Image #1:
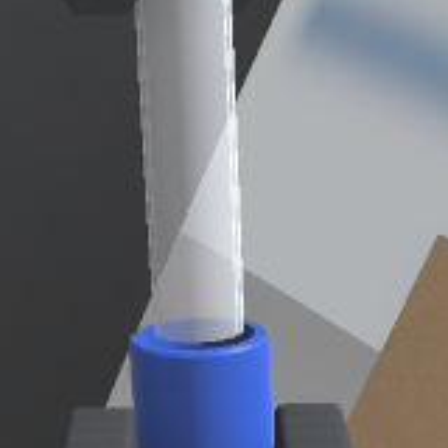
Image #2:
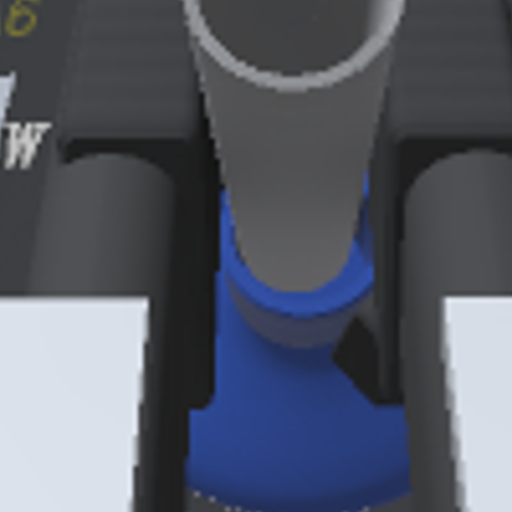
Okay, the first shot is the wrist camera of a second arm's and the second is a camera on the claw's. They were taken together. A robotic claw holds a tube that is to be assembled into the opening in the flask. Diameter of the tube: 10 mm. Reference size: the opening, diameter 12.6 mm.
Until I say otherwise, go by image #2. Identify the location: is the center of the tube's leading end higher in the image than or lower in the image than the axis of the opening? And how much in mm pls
Lower, 0.6 mm
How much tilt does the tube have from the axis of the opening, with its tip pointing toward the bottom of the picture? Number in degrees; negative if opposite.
0
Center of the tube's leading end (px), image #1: (199, 330)
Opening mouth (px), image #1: (198, 333)
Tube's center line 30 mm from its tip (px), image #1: (185, 59)
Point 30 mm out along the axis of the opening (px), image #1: (184, 61)
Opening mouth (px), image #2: (304, 229)
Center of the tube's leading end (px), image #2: (295, 236)
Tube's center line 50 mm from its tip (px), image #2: (294, 121)
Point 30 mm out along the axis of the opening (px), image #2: (305, 170)
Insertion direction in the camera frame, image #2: [-0.06, 0.22, 0.97]
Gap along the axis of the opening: 0.2 mm
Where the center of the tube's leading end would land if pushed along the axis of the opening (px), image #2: (295, 236)
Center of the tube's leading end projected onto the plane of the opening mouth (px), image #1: (199, 331)
